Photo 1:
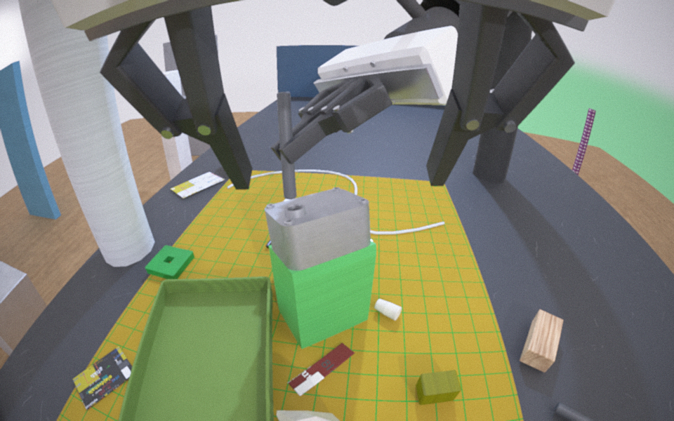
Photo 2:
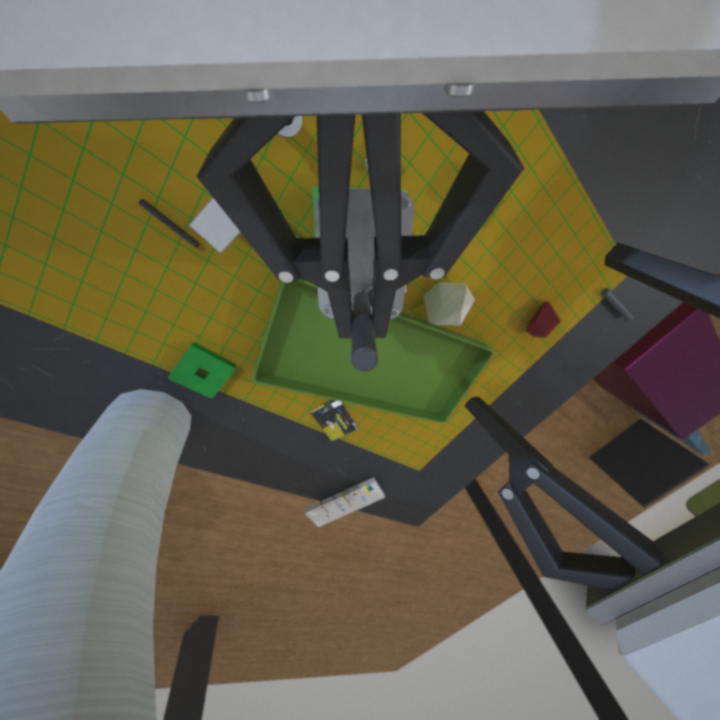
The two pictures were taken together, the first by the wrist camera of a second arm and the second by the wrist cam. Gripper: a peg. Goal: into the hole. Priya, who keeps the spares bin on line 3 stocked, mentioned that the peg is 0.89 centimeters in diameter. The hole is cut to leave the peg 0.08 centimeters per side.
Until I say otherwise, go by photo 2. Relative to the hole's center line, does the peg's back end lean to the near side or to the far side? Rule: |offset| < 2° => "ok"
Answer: Near side

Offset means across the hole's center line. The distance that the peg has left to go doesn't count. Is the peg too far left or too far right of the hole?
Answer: left

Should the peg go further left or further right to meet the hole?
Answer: right

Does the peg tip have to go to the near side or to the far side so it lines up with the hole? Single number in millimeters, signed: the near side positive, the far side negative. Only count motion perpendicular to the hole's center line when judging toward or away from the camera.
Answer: -1.5

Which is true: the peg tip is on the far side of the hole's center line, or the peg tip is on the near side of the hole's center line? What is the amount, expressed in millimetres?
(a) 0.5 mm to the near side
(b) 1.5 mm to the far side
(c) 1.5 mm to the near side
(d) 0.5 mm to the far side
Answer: c
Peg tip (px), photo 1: (290, 197)
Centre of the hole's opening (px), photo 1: (294, 207)
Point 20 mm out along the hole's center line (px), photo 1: (290, 178)
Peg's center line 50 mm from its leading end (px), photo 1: (285, 125)
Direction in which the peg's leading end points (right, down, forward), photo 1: [0.03, 0.94, 0.35]
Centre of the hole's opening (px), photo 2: (374, 298)
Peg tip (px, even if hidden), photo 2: (361, 299)
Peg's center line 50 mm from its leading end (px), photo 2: (363, 334)
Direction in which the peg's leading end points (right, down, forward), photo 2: [-0.01, -0.46, 0.89]
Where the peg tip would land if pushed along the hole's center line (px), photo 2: (361, 296)
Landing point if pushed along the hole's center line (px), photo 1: (291, 204)
